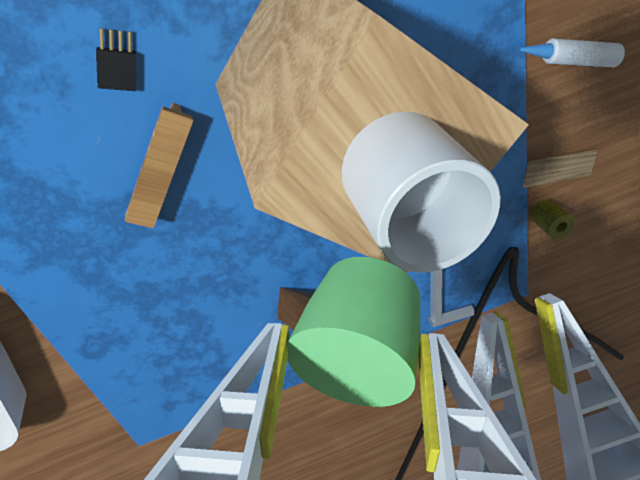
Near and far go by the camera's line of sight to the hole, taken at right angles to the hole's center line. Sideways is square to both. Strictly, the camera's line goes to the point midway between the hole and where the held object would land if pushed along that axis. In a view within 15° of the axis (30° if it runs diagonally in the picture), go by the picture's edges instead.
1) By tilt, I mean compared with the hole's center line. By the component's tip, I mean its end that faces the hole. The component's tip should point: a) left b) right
a

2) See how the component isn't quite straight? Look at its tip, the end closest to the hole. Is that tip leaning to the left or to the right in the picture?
Right

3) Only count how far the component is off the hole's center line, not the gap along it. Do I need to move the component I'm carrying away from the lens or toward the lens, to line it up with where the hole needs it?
I need to move it toward the lens.

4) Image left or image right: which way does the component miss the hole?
Image left

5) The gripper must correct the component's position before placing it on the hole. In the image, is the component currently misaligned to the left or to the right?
To the left
